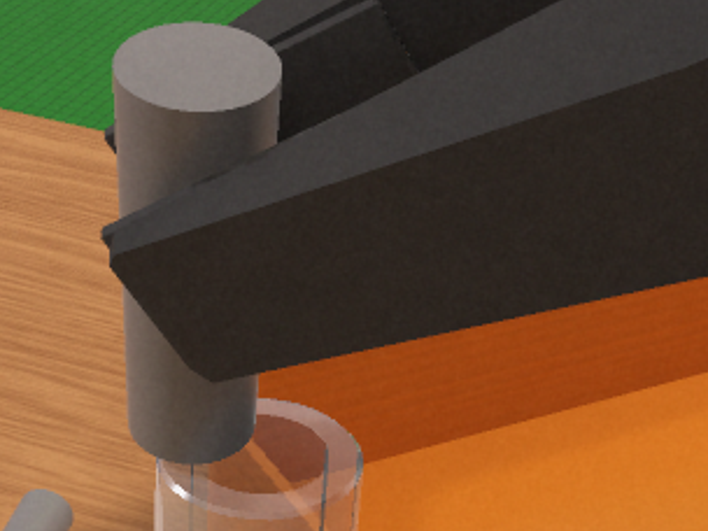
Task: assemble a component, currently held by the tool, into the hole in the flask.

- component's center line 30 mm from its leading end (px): (196,117)
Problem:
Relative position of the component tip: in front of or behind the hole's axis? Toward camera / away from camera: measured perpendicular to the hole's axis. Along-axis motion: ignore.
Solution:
behind
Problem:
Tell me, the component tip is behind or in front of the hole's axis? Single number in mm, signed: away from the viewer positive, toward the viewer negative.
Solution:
1.6
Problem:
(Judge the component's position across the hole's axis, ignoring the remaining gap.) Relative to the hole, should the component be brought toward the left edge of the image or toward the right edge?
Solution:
It should be brought toward the right edge.
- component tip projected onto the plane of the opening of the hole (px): (191,440)
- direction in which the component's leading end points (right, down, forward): [-0.08, 0.74, 0.67]
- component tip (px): (191,420)
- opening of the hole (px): (260,452)
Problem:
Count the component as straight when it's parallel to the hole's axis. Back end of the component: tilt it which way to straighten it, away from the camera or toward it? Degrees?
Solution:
Away from the camera, 9°
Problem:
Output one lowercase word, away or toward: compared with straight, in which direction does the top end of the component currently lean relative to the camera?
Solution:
toward
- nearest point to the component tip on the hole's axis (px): (261,433)
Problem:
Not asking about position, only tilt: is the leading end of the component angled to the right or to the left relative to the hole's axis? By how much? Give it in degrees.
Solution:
0°
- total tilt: 9°
